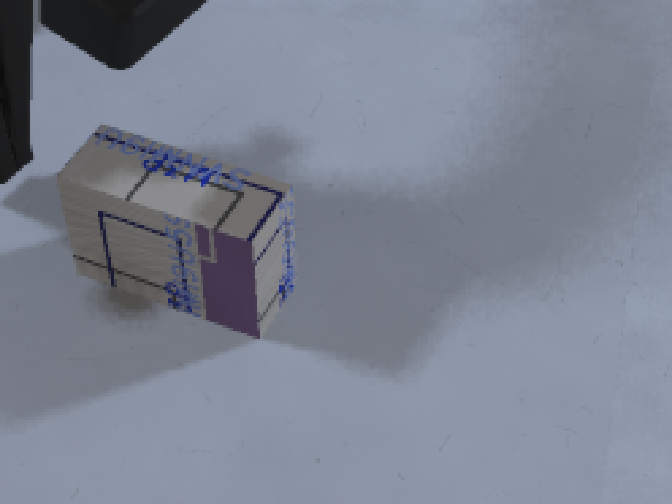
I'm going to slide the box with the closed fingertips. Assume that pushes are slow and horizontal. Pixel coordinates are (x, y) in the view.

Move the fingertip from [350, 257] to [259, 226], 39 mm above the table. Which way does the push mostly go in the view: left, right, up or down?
left

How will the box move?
It slides along with almost no turn.
